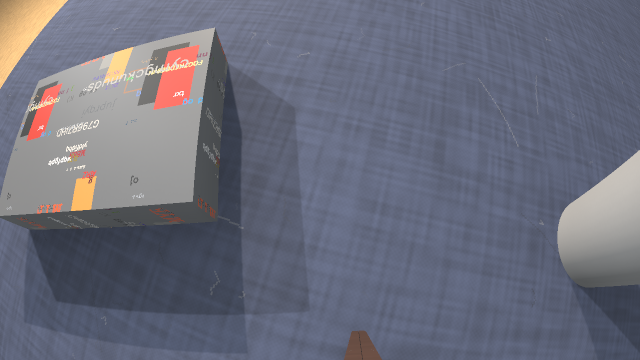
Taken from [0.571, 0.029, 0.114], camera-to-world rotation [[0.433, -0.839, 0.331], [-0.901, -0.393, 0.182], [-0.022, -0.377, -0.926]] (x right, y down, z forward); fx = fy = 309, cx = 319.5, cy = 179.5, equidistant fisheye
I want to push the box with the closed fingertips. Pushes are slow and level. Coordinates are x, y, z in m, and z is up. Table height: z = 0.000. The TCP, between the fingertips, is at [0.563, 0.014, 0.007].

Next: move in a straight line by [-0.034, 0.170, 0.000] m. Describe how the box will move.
It slides, and turns clockwise by about 10° (seen from above).

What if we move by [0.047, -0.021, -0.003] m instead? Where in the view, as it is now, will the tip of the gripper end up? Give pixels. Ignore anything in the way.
[456, 239]
